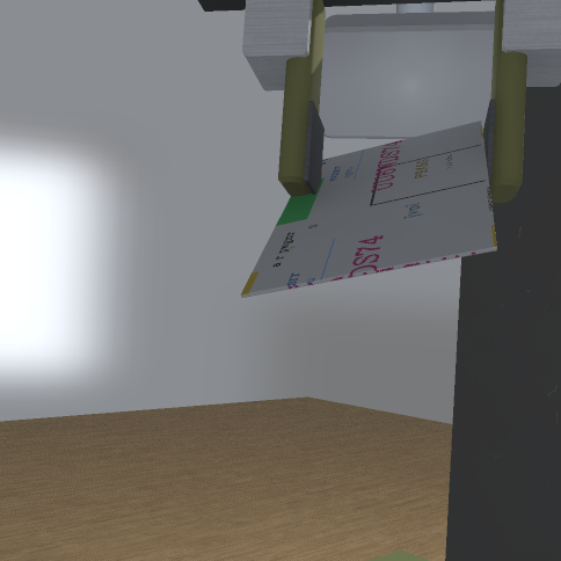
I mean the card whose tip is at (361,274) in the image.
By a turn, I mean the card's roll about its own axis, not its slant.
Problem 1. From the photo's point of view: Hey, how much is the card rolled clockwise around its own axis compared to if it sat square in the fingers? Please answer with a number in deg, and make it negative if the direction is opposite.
-14
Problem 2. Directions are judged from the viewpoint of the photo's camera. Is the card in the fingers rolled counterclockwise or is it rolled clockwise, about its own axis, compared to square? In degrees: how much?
counterclockwise, 14 degrees
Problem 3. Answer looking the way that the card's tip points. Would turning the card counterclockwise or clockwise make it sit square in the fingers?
counterclockwise
